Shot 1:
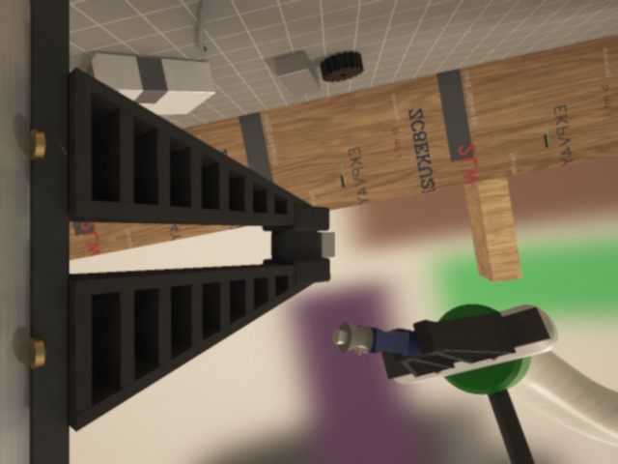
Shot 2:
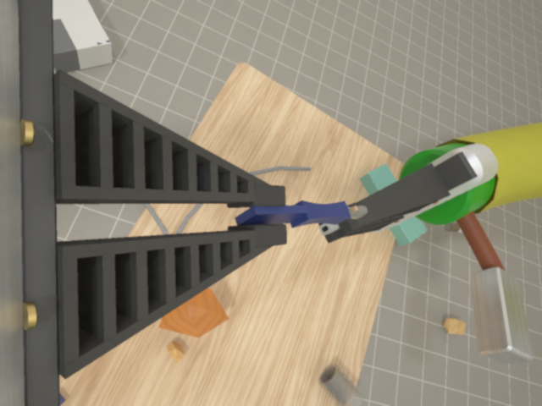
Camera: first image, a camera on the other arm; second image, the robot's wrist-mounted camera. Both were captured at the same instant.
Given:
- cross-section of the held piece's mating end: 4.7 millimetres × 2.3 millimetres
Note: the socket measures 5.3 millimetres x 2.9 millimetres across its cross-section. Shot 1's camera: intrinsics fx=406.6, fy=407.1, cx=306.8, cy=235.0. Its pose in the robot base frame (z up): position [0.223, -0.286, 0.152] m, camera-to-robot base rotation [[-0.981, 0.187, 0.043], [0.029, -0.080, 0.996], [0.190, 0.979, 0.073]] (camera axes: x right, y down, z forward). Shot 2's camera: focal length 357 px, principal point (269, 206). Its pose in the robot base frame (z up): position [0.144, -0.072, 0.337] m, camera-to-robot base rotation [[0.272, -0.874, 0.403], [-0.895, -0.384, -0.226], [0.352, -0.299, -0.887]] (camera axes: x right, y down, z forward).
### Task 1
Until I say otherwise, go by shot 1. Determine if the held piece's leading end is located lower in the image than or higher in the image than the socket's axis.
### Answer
lower
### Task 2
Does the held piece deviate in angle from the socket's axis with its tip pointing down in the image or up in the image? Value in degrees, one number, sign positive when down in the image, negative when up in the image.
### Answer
-12
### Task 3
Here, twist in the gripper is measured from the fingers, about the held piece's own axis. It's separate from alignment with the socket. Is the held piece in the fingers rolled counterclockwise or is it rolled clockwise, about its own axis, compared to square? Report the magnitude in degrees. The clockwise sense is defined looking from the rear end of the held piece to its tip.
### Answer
22° counterclockwise
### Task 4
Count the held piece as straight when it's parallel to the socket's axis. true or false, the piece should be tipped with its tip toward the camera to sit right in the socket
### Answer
false
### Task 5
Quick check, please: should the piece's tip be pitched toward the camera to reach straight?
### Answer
No
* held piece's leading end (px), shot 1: (336, 336)
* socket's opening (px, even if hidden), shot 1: (328, 244)
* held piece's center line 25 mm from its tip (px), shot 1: (370, 339)
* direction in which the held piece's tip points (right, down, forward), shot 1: [-0.57, -0.24, -0.78]
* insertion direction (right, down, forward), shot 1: [-0.69, -0.02, -0.72]
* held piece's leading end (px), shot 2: (363, 212)
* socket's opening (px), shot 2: (325, 228)
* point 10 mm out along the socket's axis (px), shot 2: (312, 233)
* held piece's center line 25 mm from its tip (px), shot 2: (335, 213)
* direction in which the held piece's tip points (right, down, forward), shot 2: [0.68, 0.00, 0.73]
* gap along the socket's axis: 0.7 mm
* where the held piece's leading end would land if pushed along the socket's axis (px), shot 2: (364, 211)
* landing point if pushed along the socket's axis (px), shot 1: (334, 336)
